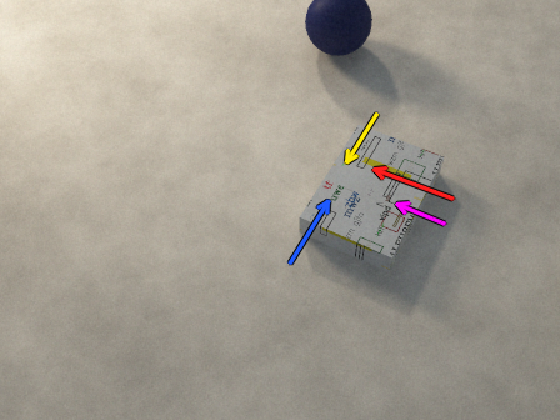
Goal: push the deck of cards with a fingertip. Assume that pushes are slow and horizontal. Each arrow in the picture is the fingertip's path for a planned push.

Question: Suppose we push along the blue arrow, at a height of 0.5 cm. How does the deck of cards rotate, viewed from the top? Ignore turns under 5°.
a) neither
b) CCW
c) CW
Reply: c
